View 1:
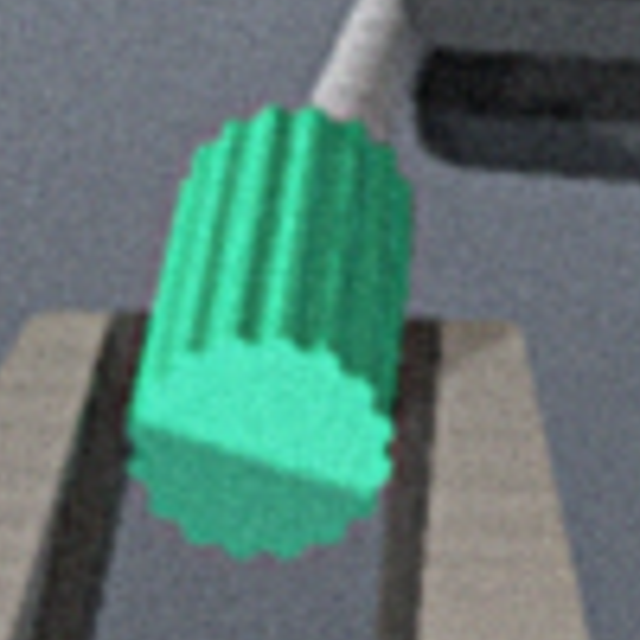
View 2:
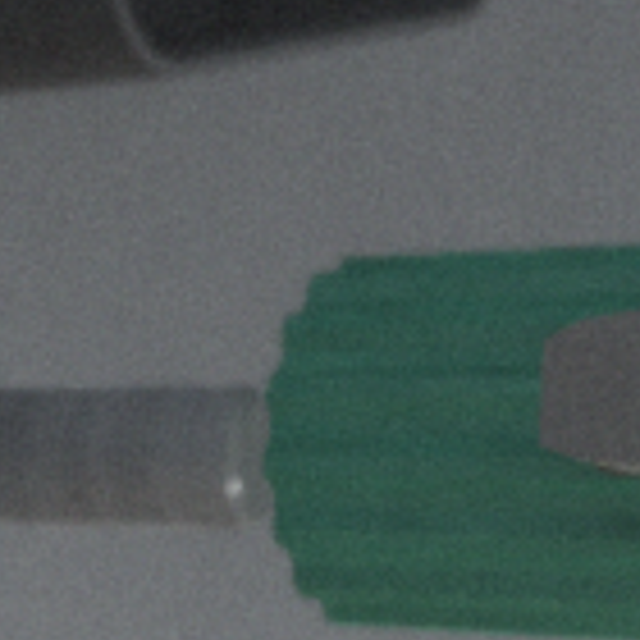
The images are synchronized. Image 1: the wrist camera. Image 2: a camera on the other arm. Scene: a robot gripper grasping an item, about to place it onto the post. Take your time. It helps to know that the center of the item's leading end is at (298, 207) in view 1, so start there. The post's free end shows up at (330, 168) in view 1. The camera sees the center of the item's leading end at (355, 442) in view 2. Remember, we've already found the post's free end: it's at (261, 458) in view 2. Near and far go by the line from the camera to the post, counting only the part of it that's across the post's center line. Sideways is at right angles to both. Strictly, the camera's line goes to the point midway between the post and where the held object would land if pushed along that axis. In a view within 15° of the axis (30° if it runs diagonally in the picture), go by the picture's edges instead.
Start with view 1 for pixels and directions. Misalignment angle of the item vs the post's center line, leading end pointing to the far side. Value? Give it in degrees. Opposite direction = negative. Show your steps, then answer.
Leading end at (298, 207)
20 mm back along its center line: (267, 405)
If it were straight, that would be at (208, 407)
The difference has a component of 22.8 px to the near side
At about 14.2 px/mm, that's 22.8 / 14.2 = 1.6 mm
Its rear end leans asin(1.6 / 20) = 5° that way, so its leading end points to the far side
Answer: 5
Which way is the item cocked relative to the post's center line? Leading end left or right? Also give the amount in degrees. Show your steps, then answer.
Leading end at (298, 207)
20 mm back along its center line: (267, 405)
If it were straight, that would be at (208, 407)
The difference has a component of 52.7 px right
At about 17.74 px/mm, that's 52.7 / 17.74 = 3.0 mm
Its rear end leans asin(3.0 / 20) = 9° that way, so its leading end points left
Answer: Left, 9°
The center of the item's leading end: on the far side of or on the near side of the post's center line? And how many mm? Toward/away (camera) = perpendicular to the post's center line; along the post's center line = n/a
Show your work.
View 1: leading end at (298, 207), post at (330, 168)
View 2: leading end at (355, 442), post at (261, 458)
Let g be the gap along the axis, d the offset away from view 1's camera, and s the offset to the right in view 1
s ≈ -0.9 mm
In view 1 it looks 3.0 mm out along the axis: 0.59 g + 0.81 d = 3.0
In view 2 it looks 3.7 mm out along the axis: 0.94 g + 0.15 d - 0.31 s = 3.7
Solving: g = 3.4 mm, d = 1.2 mm
Answer: Far side, 1.2 mm
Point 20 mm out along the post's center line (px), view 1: (246, 360)
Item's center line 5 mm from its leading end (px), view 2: (472, 443)
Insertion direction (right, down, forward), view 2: [-0.87, -0.01, 0.49]
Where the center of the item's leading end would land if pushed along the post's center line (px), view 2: (272, 441)
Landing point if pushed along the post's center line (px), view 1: (312, 176)
